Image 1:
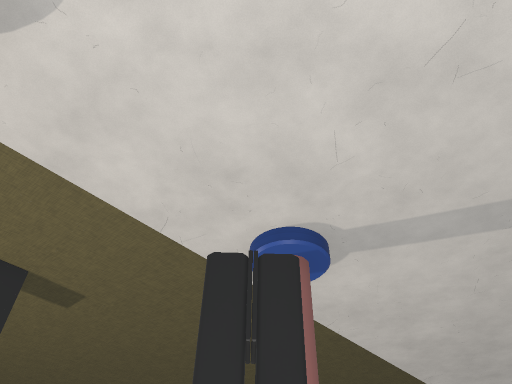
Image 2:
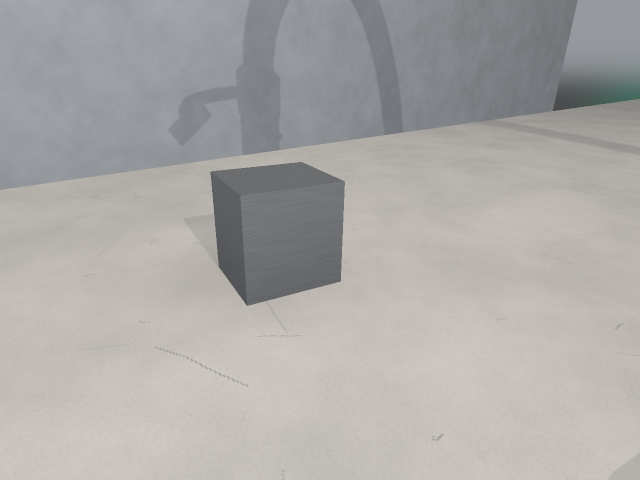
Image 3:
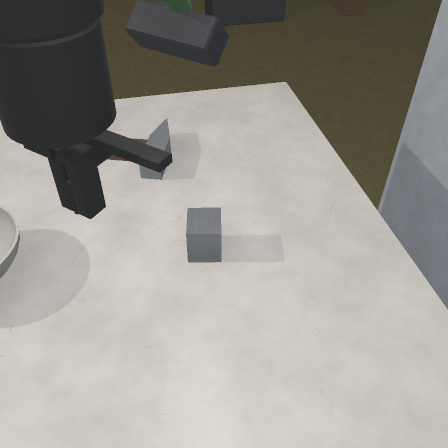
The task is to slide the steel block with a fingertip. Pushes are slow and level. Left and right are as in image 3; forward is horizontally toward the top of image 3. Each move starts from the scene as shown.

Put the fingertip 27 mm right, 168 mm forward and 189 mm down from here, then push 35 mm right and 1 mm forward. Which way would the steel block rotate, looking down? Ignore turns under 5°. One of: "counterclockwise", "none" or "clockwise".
clockwise

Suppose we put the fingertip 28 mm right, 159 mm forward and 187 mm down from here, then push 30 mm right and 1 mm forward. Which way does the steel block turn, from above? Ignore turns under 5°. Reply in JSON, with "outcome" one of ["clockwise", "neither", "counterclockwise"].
{"outcome": "neither"}

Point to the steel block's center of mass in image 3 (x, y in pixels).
[204, 235]
